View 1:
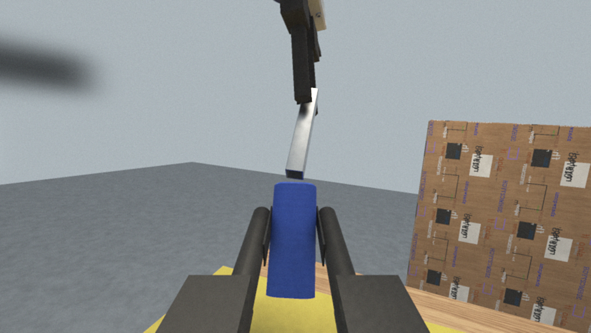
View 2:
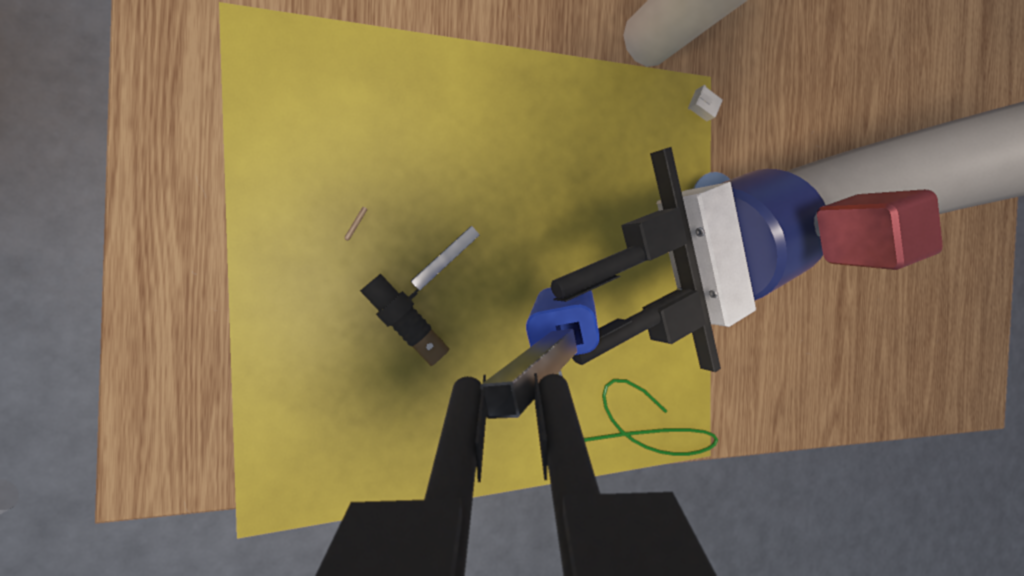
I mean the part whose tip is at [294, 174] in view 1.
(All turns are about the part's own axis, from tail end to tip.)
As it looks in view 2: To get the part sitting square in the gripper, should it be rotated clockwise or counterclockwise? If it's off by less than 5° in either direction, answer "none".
clockwise
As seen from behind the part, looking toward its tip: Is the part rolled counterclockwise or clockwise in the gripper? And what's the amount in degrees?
11° counterclockwise
